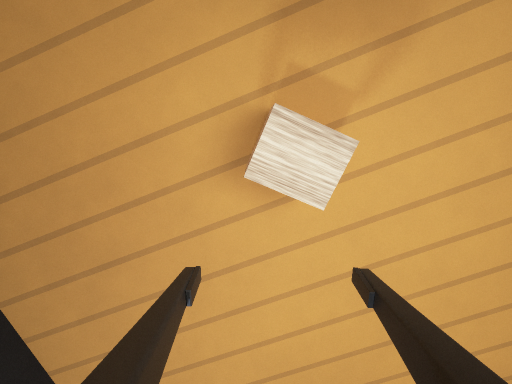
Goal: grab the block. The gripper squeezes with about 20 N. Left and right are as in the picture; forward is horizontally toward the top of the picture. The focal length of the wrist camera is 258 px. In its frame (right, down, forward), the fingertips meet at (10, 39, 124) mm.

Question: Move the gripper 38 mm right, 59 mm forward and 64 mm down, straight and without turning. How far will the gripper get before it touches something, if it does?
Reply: All the way

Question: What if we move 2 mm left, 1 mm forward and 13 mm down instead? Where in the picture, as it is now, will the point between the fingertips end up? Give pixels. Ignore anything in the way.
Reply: (271, 258)

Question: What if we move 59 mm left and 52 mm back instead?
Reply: (163, 361)
